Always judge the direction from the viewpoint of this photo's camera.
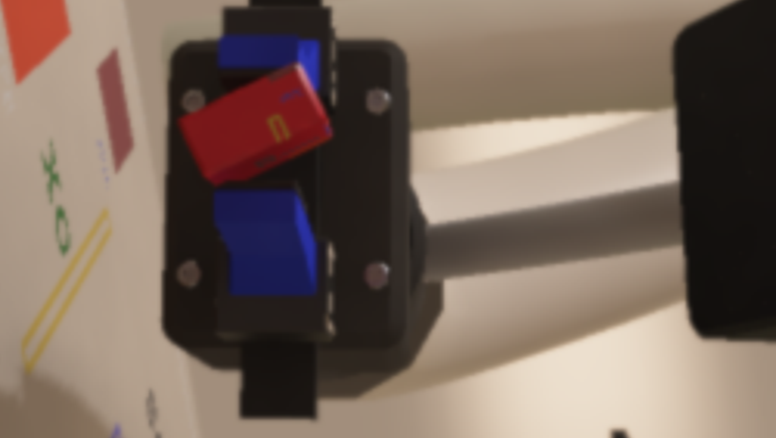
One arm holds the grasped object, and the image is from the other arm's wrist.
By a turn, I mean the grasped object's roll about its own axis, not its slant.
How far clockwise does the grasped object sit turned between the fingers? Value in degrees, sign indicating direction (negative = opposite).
-27
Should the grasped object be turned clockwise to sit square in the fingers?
Yes
